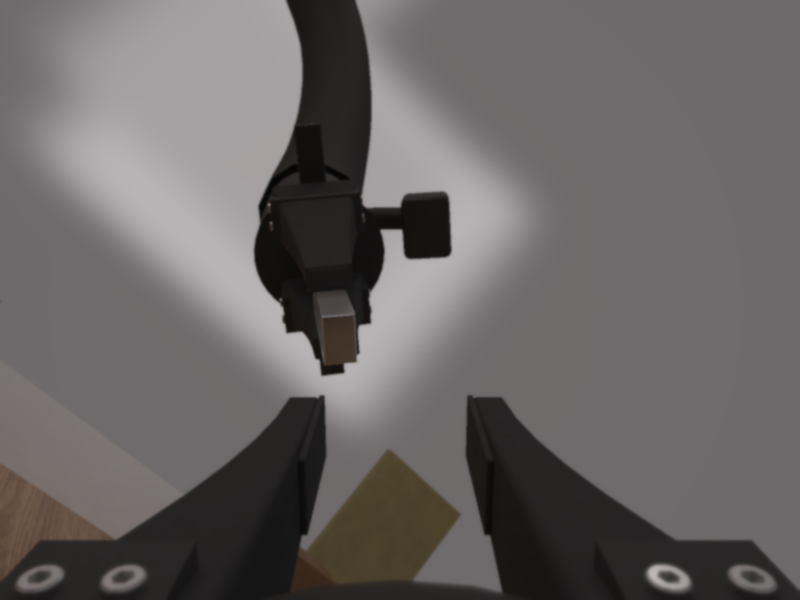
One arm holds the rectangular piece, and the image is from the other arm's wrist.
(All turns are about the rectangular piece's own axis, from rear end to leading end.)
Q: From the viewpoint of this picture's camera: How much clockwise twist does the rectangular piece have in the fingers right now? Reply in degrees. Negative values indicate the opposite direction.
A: +2
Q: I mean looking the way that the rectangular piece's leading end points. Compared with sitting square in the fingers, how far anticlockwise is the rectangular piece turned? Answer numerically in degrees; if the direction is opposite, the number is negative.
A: +2
